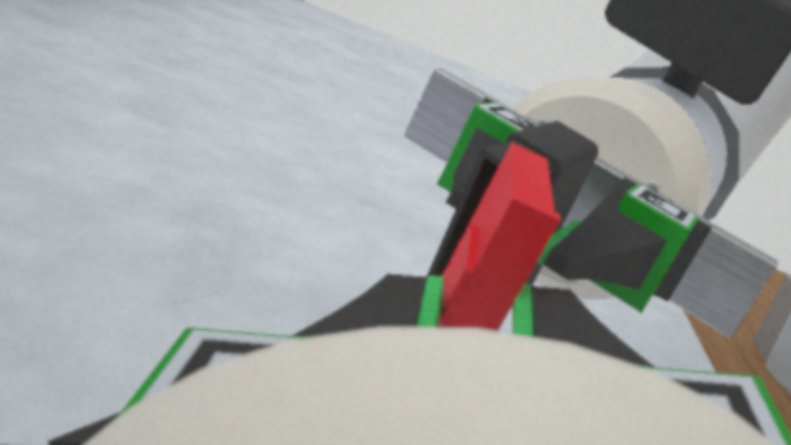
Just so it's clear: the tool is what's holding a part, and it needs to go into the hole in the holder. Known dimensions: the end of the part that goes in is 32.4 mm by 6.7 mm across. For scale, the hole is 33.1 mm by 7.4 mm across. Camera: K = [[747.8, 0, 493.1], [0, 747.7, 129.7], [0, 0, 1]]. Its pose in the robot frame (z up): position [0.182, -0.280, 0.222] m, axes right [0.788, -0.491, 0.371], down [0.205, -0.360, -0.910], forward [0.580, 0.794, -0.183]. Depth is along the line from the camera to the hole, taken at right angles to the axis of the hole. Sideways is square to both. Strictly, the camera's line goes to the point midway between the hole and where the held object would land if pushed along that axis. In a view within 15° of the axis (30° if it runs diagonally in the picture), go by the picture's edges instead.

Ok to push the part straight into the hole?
No. Swing the part's tail end 21 deg toward the top of the picture and 20 deg away from the viewer, pivoting on its leading end. Turn it 3 deg anticlockwise, as seen from its tail end. Shift the part 0.7 mm toward the bottom of the picture and 7.6 mm away from the viewer. Then slide it straight in.

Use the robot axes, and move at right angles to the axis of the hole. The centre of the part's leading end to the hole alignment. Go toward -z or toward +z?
-z

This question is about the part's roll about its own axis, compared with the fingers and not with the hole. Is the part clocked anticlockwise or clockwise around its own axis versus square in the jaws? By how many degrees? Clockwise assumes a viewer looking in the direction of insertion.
Clockwise, 21 deg

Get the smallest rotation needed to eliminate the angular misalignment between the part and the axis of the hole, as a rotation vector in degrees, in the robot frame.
[4, 1, -28]

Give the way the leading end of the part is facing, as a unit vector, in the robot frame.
[0.52, 0.85, 0.09]

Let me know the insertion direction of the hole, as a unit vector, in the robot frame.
[0.86, 0.50, 0.14]

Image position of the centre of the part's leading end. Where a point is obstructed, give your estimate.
[488, 228]

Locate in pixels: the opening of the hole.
[467, 243]

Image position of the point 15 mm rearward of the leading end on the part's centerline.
[485, 267]

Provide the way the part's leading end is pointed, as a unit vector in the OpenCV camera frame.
[0.02, -0.28, 0.96]

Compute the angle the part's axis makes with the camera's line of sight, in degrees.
24 deg

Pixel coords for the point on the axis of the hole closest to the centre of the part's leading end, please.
[458, 247]

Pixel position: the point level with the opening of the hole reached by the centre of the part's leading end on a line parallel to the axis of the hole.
[496, 224]
